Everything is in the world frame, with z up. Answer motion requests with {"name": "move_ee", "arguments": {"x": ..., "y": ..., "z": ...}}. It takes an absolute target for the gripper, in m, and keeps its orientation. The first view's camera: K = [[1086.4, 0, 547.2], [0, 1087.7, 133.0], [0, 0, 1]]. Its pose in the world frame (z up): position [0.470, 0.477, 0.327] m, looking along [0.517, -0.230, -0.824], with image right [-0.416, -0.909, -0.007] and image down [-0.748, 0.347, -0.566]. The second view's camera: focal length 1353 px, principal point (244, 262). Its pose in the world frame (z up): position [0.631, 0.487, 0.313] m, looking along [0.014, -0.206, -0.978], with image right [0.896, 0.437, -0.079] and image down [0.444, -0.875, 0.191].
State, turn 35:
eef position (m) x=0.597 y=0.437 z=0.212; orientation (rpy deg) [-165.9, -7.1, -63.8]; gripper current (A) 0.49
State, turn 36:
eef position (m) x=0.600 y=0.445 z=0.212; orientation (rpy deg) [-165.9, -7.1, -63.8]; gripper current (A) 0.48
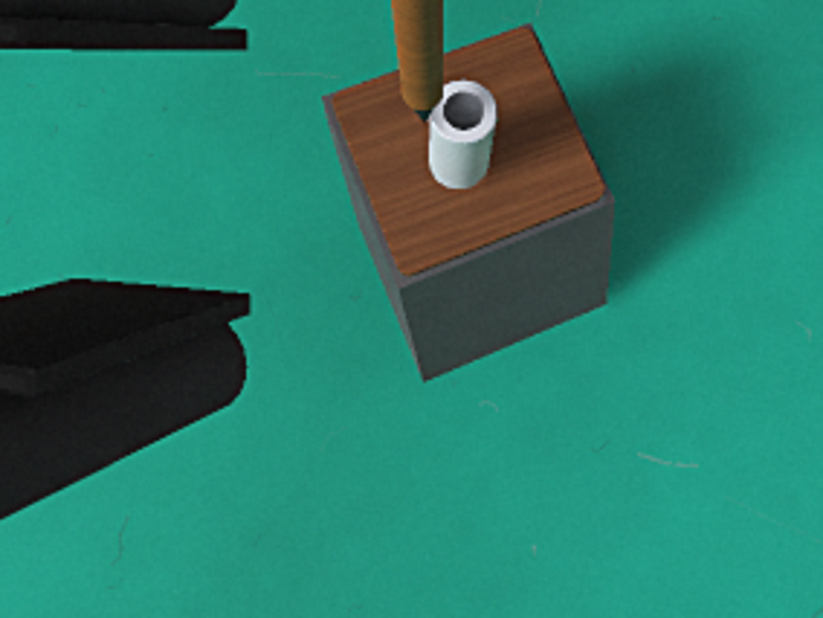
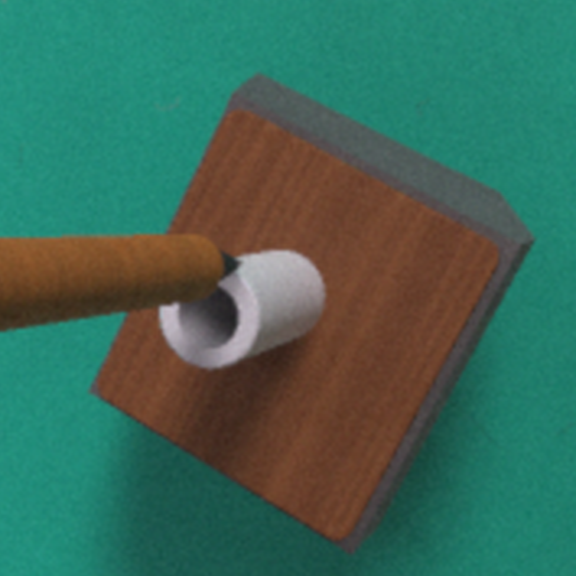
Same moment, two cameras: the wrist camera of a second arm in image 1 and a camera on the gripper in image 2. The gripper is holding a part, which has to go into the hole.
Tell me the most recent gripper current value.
0.48 A
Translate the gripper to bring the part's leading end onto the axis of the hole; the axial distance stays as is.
{"name": "move_ee", "arguments": {"x": 0.599, "y": 0.434, "z": 0.212}}
